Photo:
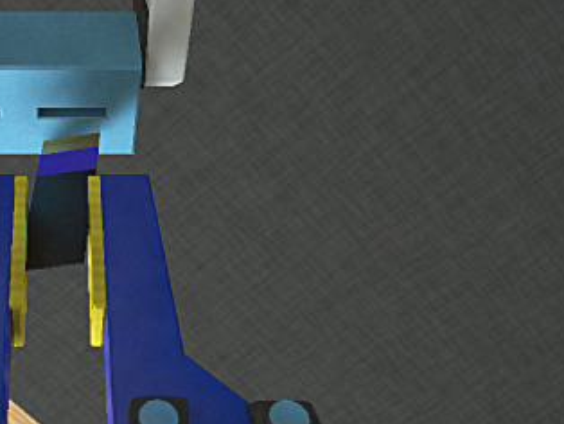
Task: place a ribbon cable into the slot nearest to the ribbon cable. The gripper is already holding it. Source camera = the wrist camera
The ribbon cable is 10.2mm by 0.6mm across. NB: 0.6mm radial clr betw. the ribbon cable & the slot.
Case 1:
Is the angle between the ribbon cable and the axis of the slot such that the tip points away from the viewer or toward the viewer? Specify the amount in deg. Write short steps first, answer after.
Tip at x=71, y=137
30 mm back along its center line: x=51, y=260
If it were straight, that would be at x=74, y=273
The difference has a component of 11.7 px toward the viewer
At about 4.29 px/mm, that's 11.7 / 4.29 = 2.7 mm
Its back end leans asin(2.7 / 30) = 5° that way, so its tip points away from the viewer
Answer: away, 5 degrees
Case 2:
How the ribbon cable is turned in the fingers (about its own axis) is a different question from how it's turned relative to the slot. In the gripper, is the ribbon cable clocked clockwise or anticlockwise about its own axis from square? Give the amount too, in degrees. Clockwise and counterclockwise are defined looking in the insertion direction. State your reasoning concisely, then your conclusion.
Across its tip, its midline runs from x=43, y=142 to x=100, y=133
Square in the fingers, that would run from x=42, y=135 to x=101, y=139
So it's rolled about 15° anticlockwise
Answer: anticlockwise, 15 degrees
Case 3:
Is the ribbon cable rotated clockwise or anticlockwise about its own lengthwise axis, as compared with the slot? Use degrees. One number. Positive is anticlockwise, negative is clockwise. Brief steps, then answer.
Across its tip, its midline runs from x=43, y=142 to x=100, y=133
Matched to the slot, that would run from x=42, y=135 to x=101, y=139
So it's rolled about 16° anticlockwise
Answer: 16
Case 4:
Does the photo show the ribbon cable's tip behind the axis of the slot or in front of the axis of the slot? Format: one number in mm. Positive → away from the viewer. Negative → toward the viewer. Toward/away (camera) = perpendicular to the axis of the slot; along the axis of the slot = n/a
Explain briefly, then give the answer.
Tip at x=71, y=137, slot at x=72, y=113
Gap along the axis ≈ 0.6 mm
Pushed straight in, it lands at x=71, y=135
Its miss has a component of 21.9 px away from the viewer
Scale that way ≈ 4.41 px/mm
Offset = 21.9 / 4.41 = 5.0 mm
Answer: 5.0
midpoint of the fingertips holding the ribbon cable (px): x=57, y=196
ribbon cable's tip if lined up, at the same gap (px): x=72, y=115
